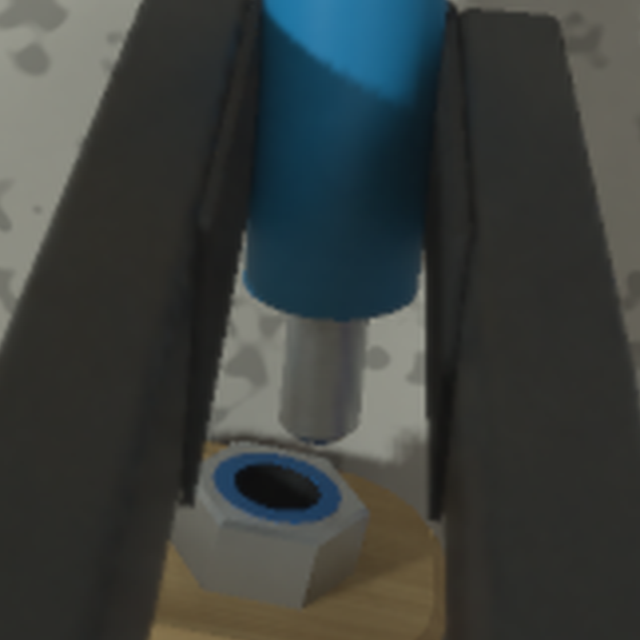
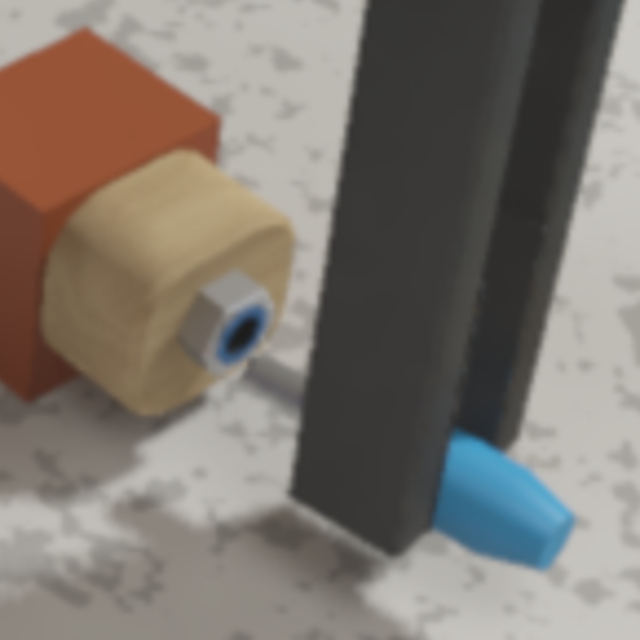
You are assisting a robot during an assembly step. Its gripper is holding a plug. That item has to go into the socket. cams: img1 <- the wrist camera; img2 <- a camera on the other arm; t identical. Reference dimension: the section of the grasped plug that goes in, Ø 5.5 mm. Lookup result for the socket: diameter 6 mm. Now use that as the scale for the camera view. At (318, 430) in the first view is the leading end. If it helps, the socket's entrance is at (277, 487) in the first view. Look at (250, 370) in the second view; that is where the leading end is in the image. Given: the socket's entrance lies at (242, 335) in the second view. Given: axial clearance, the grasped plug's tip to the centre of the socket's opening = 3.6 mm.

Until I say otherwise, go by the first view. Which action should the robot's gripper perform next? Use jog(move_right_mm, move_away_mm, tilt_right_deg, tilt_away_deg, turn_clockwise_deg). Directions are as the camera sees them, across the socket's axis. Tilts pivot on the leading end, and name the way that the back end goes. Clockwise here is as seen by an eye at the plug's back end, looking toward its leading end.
jog(-1.7, -2.3, 9, 1, 0)
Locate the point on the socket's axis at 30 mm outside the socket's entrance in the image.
(383, 78)
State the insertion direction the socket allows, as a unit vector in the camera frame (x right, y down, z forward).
[-0.26, 0.94, 0.23]
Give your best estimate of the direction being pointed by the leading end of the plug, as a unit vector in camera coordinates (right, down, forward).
[-0.11, 0.96, 0.25]
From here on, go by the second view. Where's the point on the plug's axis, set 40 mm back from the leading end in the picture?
(533, 529)
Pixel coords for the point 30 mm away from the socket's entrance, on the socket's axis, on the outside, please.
(425, 470)
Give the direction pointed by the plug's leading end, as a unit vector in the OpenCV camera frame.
[-0.73, -0.46, 0.50]
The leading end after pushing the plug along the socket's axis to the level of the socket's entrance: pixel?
(229, 354)
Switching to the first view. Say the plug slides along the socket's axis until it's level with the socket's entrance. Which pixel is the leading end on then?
(306, 476)
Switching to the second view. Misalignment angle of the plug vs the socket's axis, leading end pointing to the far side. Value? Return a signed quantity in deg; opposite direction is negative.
-6
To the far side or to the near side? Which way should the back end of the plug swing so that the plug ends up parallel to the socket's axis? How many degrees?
Near side, 6 degrees
